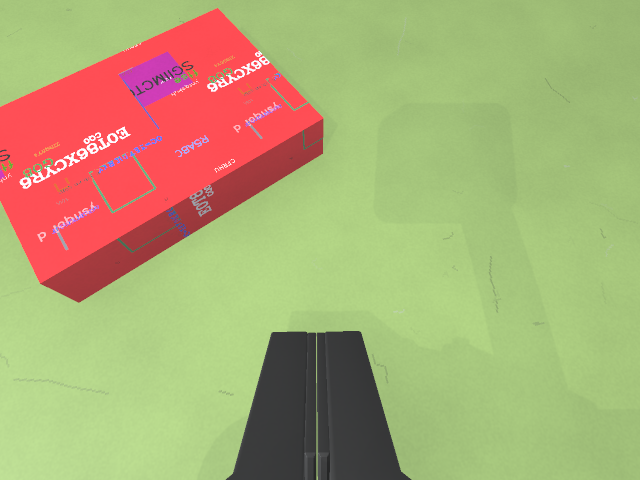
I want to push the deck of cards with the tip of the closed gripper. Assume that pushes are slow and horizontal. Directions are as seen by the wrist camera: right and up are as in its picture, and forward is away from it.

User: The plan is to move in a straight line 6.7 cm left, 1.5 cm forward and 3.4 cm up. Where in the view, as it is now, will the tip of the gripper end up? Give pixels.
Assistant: [87, 227]

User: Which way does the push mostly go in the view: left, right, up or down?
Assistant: left

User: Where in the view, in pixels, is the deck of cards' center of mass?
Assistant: [155, 139]

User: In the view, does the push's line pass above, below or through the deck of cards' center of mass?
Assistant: Below it

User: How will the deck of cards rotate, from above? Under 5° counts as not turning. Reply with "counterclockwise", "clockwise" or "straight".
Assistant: clockwise
